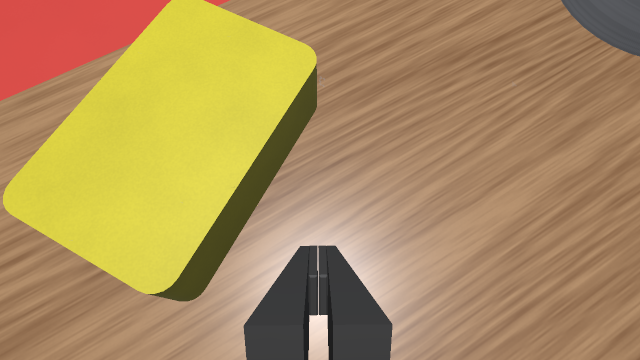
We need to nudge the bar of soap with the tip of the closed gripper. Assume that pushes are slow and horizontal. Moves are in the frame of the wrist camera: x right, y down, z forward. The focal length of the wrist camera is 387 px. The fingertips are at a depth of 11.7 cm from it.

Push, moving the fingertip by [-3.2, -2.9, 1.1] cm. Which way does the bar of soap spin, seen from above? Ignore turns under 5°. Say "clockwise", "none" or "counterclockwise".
none

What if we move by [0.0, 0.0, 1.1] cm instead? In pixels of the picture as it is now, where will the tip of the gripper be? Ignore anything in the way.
[318, 255]
